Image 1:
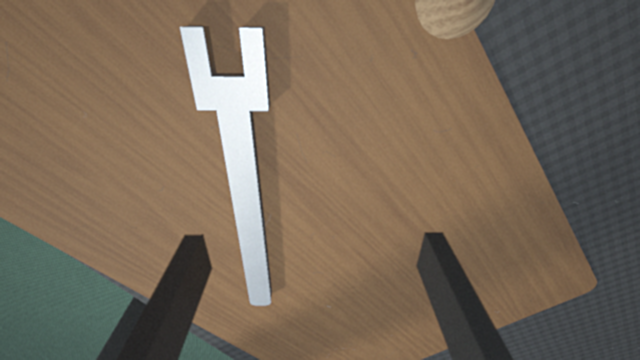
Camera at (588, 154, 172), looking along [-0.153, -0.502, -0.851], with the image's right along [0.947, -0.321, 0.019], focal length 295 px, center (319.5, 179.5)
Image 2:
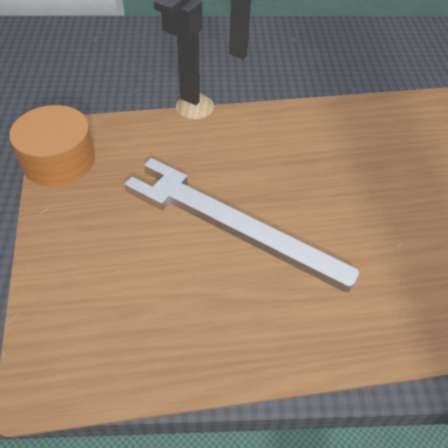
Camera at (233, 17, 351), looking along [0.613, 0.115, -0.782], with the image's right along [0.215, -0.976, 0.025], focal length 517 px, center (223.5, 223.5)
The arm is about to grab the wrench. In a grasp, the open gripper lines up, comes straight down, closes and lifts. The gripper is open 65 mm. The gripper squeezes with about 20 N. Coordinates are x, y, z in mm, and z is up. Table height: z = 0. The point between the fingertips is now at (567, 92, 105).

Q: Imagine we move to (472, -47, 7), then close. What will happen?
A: It swings in the fingers, since they grip too far from its center of mass.

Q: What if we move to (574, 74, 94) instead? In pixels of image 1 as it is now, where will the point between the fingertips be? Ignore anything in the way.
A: (348, 253)

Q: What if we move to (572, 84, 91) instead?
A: (333, 230)

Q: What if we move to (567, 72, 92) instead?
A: (333, 258)

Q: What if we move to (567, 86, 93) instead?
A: (320, 235)

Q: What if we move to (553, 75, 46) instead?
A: (300, 194)

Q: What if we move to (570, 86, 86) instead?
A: (326, 219)

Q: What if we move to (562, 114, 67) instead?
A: (282, 139)
